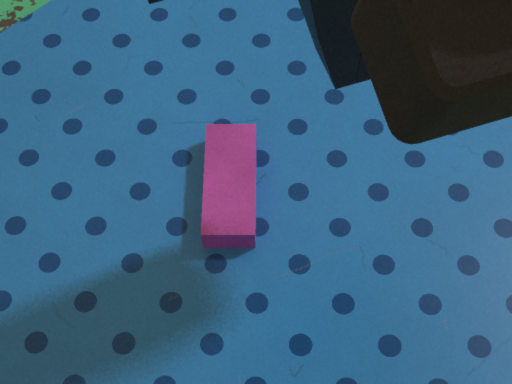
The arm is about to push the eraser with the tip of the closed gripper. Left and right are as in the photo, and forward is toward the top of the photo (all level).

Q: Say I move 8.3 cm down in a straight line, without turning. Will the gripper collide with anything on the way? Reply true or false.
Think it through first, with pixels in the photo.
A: Path of the gripper's tip: [345, 65] to [328, 200]
Height above the table: 7.6 cm to -0.7 cm
After 7.7 cm, a finger hits the table at [312, 181].
Answer: true
